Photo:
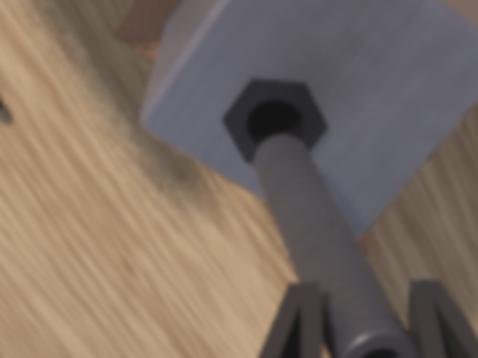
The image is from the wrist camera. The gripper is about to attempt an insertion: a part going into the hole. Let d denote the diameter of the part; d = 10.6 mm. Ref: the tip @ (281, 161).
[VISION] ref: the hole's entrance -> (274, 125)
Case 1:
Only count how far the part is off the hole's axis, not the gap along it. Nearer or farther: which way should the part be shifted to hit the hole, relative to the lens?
Nearer

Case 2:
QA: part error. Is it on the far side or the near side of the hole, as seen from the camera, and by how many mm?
Far side, 3.1 mm

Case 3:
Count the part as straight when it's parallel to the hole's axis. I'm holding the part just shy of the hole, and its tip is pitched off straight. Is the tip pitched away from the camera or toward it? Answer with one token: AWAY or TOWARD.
AWAY

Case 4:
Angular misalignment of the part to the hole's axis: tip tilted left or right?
Left

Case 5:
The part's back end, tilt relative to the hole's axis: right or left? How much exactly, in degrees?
Right, 10°

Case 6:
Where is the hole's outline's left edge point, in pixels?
(246, 124)

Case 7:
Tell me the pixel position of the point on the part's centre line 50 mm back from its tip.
(340, 286)

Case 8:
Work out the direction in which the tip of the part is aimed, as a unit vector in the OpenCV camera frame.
[-0.19, -0.38, 0.90]

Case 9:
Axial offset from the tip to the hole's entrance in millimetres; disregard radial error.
8.8 mm

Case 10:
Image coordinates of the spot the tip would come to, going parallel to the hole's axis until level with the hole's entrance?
(281, 139)

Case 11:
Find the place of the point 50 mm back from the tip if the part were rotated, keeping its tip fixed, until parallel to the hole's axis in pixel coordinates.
(280, 330)
